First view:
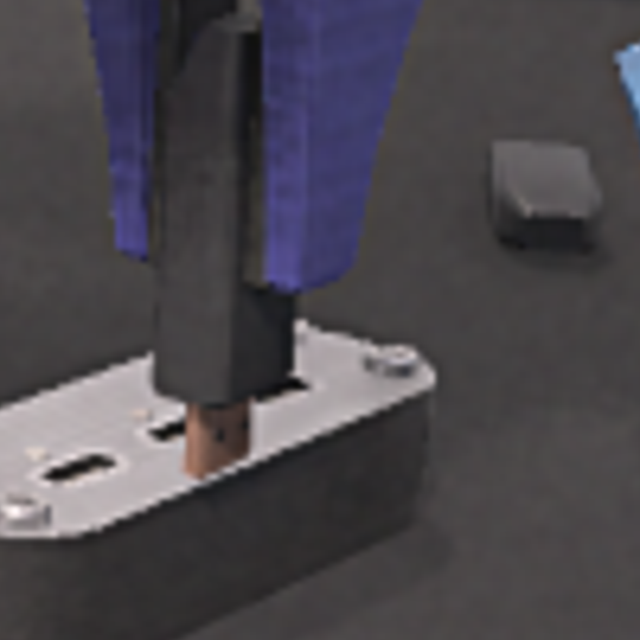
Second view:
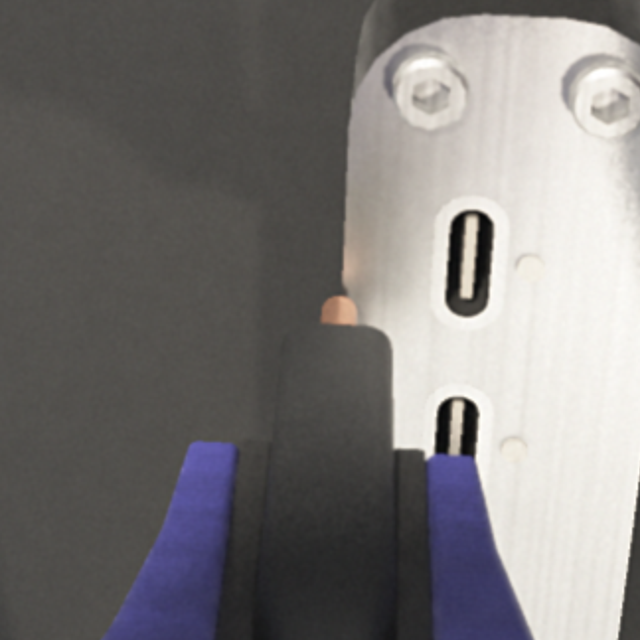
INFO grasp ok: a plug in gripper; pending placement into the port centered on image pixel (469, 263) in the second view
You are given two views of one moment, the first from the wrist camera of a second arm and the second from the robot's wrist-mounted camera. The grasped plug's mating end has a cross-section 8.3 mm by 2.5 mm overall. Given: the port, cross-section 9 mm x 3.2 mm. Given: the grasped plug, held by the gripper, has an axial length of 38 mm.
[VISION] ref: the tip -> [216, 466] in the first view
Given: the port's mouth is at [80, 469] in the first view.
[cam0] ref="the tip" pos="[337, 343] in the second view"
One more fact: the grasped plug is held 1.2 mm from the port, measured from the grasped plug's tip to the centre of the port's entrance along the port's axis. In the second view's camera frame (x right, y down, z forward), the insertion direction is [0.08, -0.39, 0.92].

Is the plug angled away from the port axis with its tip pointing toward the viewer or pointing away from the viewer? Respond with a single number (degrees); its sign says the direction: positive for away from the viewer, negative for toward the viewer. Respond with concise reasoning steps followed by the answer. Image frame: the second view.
If it were straight, the plug would be seen about 34° from end-on
It's seen about 32° from end-on
Its rear end leans 34 - 32 = 2° toward the viewer, so its tip points away from the viewer
Answer: +2
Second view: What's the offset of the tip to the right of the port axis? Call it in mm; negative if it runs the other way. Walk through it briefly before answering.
Tip at [337, 343], port at [469, 263]
Gap along the axis ≈ 1.2 mm
Pushed straight in, it lands at [338, 334]
Its miss has a component of 128.3 px to the left
Scale that way ≈ 13.77 px/mm
Offset = 128.3 / 13.77 = 9.3 mm
Answer: -9.3
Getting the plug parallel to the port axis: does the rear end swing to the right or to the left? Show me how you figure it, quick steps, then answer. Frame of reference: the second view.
Tip at [337, 343]
20 mm back along its center line: [329, 521]
If it were straight, that would be at [319, 526]
The difference has a component of 10.2 px to the right
At about 16.27 px/mm, that's 10.2 / 16.27 = 0.6 mm
Its rear end leans asin(0.6 / 20) = 2° that way, so its tip points to the left
Answer: left
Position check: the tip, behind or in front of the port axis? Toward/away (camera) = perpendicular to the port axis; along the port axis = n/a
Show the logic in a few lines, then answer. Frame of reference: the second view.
The second view: tip at [337, 343], port at [469, 263]
The first view: tip at [216, 466], port at [80, 469]
Let g be the gap along the axis, d the offset away from the second view's camera, and s the offset to the right in the second view
s ≈ -9.3 mm
In the second view it looks 5.5 mm out along the axis: 0.51 g + 0.86 d + 0.07 s = 5.5
In the first view it looks 1.3 mm out along the axis: 0.94 g + 0.28 d + 0.17 s = 1.3
Solving: g = 1.1 mm, d = 6.5 mm
Answer: behind
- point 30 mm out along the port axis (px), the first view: [111, 121]
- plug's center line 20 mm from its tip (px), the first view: [231, 235]
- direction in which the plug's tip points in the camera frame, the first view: [-0.02, 0.94, 0.33]
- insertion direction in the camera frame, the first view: [-0.06, 0.94, 0.34]
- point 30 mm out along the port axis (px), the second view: [480, 548]
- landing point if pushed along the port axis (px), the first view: [215, 479]
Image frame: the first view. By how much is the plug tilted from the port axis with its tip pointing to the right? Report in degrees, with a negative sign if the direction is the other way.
+2
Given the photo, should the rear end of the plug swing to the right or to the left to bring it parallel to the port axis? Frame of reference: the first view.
right
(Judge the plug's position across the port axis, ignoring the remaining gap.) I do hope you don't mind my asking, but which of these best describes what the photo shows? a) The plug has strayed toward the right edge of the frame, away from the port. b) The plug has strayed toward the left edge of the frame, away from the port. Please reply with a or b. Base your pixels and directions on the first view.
a
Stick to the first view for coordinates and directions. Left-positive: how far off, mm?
-11.3 mm
